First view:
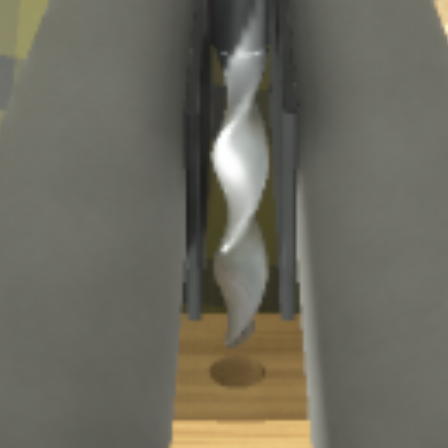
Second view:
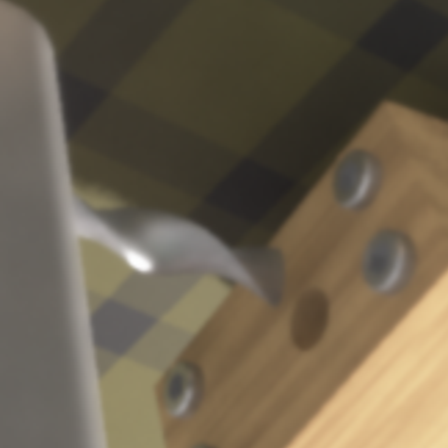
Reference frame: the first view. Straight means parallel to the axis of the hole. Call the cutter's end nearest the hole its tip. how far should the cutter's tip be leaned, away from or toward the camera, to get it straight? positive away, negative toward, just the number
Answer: -2°
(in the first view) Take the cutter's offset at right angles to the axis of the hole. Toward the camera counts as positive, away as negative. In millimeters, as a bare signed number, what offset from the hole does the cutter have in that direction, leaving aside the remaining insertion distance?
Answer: -3.5
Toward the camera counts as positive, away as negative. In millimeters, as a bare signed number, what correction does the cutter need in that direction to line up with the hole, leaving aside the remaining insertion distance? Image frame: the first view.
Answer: 3.5
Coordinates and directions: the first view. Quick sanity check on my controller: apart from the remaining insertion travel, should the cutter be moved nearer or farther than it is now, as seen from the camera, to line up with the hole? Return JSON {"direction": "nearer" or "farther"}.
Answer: {"direction": "nearer"}
